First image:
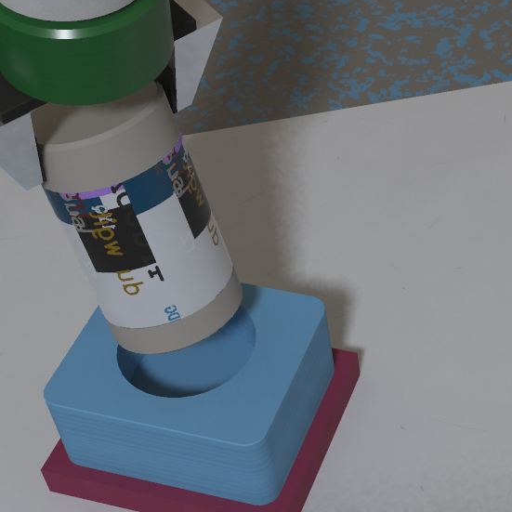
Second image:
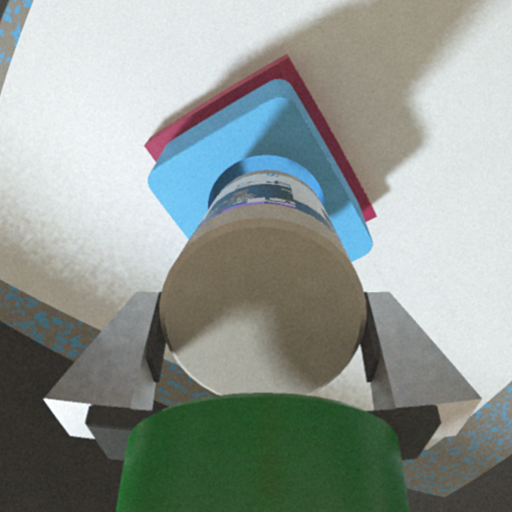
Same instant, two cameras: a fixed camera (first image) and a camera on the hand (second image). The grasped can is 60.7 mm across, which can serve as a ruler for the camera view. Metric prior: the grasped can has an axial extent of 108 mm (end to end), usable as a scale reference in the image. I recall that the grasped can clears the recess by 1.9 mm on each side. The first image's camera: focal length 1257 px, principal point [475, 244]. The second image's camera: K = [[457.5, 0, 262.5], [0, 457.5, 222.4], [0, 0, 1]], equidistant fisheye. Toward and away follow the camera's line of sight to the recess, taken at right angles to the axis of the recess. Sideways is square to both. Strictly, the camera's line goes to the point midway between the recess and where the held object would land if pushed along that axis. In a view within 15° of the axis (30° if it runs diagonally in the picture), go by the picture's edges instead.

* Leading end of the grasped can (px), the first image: [179, 313]
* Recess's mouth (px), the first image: [186, 343]
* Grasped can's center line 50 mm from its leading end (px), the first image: [140, 224]
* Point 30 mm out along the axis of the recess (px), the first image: [174, 299]
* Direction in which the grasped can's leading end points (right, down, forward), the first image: [0.21, 0.81, 0.55]
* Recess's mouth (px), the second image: [266, 210]
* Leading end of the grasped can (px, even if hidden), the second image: [267, 228]
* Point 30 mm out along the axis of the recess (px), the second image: [266, 238]
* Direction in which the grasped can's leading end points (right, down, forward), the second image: [0.02, -0.24, 0.97]
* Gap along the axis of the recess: 20.0 mm
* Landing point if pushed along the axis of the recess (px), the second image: [267, 210]
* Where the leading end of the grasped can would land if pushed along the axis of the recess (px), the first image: [187, 342]
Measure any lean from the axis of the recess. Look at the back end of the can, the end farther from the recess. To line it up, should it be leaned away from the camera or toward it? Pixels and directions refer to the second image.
Away
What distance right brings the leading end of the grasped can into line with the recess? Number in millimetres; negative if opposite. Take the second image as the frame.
-0.6
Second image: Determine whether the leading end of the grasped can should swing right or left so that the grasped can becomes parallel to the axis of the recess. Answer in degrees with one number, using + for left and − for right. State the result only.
+1
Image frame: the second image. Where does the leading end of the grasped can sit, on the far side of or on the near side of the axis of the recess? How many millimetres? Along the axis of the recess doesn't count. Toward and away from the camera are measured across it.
0.0 mm
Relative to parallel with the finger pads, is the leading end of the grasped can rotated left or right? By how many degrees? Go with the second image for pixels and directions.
Right, 1°
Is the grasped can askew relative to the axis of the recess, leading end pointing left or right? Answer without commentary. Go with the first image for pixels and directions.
Right
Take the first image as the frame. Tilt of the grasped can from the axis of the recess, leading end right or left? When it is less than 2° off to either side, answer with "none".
Right
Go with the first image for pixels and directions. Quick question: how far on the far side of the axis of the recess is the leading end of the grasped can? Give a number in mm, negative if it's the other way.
+0.2
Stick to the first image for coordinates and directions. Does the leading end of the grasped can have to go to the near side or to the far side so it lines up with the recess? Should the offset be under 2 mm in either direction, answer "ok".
ok
